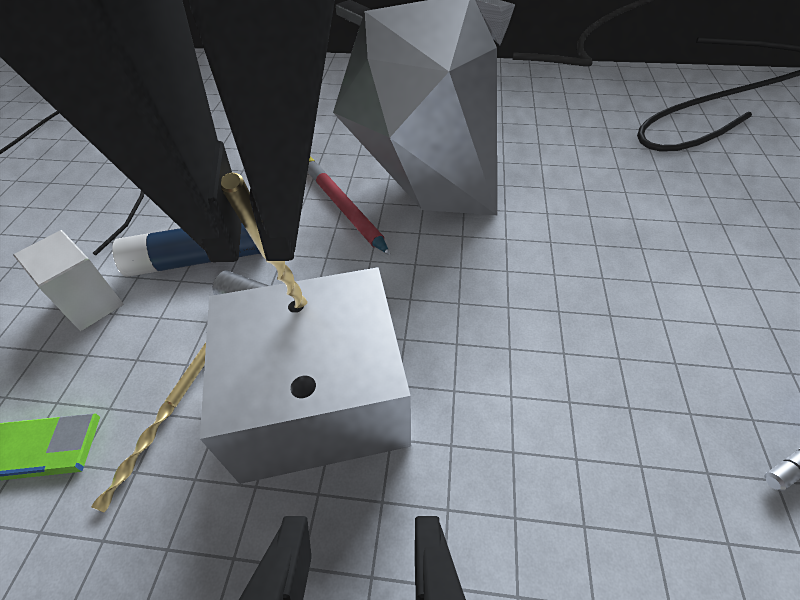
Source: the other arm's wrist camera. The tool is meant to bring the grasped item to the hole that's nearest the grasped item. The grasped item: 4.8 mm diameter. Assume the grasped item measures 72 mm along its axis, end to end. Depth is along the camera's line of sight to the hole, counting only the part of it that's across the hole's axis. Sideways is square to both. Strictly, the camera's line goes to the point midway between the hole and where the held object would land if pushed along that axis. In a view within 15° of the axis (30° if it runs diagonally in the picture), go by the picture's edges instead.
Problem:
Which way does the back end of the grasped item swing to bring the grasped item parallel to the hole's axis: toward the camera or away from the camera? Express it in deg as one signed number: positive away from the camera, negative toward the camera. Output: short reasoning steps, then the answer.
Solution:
Leading end at (300, 304)
50 mm back along its center line: (260, 233)
If it were straight, that would be at (265, 185)
The difference has a component of 36.9 px toward the camera
At about 2.48 px/mm, that's 36.9 / 2.48 = 14.9 mm
Its back end leans asin(14.9 / 50) = 17° that way, so its leading end points away from the camera
So: 17

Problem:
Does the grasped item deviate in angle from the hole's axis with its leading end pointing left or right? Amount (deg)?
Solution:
Right, 5°
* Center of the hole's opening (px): (296, 306)
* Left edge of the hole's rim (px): (288, 308)
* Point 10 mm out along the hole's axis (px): (290, 287)
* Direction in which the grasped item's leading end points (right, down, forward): [0.00, 0.37, 0.93]
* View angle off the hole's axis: 40°

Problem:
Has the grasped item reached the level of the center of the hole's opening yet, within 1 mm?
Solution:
Yes
